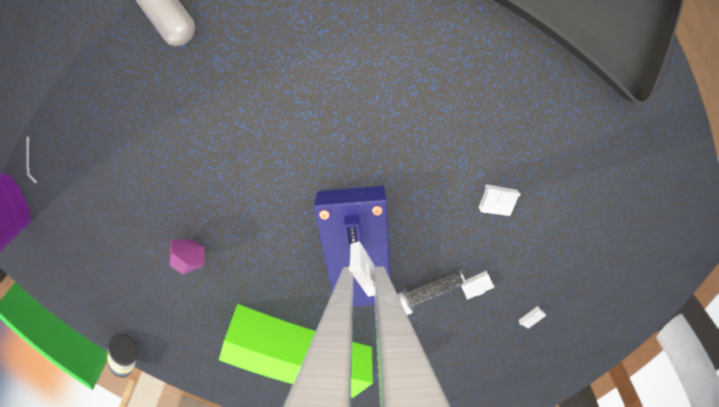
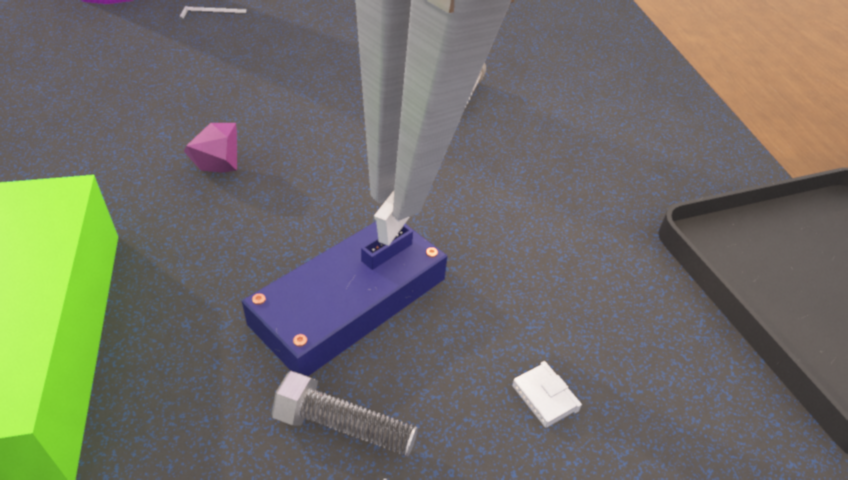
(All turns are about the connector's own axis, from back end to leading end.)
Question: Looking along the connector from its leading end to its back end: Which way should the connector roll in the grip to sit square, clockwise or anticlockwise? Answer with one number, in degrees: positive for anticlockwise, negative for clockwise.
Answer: 23
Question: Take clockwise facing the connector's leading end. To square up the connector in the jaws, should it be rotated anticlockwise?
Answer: Yes
